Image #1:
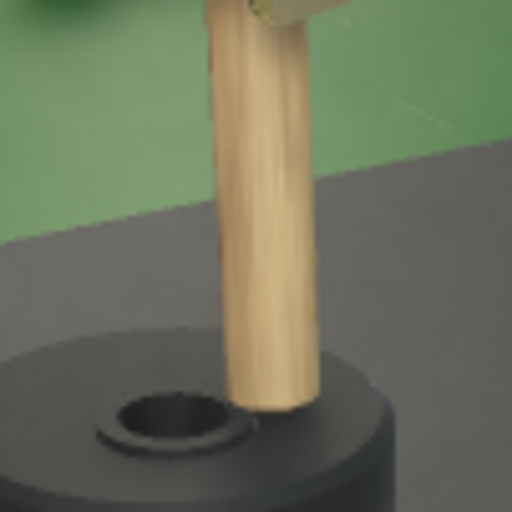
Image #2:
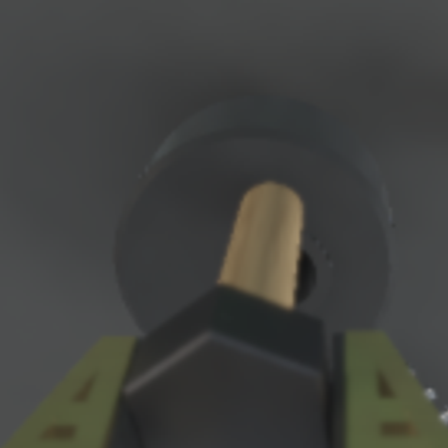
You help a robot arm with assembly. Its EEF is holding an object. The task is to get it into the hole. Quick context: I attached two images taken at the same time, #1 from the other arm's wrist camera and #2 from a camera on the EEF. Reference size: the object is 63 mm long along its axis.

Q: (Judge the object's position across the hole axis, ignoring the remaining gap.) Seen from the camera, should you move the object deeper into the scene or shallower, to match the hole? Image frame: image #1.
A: Shallower
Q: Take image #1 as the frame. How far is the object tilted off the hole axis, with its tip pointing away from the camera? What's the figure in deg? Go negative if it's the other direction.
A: 0
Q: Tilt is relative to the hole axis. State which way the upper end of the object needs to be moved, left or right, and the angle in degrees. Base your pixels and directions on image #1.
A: Right, 2 degrees
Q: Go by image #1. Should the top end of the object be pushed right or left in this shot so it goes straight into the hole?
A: Right.
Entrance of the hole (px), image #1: (174, 415)
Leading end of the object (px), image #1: (273, 391)
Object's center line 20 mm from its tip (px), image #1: (266, 228)
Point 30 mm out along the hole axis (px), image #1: (168, 165)
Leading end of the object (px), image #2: (271, 212)
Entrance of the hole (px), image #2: (281, 276)
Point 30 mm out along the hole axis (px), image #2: (272, 359)
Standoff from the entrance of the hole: 0 mm
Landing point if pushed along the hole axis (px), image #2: (271, 211)
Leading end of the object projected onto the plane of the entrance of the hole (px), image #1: (273, 394)
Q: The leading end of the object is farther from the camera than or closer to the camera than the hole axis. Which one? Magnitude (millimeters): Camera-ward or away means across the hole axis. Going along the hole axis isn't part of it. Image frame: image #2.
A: 12 mm closer
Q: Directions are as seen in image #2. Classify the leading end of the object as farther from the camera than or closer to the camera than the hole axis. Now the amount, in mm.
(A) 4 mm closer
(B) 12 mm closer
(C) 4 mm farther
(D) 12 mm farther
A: B
